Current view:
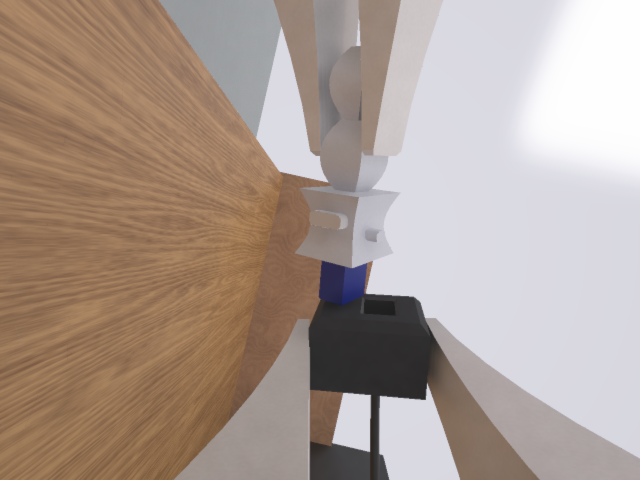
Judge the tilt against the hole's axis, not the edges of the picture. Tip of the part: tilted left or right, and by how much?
Left by 3°
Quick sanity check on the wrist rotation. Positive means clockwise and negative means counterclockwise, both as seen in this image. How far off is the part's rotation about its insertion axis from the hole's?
27°
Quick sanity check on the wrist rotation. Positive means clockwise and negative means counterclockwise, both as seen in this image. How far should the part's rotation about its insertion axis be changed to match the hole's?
-27°
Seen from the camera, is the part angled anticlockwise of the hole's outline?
No
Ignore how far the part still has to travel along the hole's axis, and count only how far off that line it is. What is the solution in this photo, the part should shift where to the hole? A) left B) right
B
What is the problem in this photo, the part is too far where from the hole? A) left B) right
A
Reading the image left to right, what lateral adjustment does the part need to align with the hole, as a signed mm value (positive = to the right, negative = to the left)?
+10.3 mm
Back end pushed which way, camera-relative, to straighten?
Away from the camera.
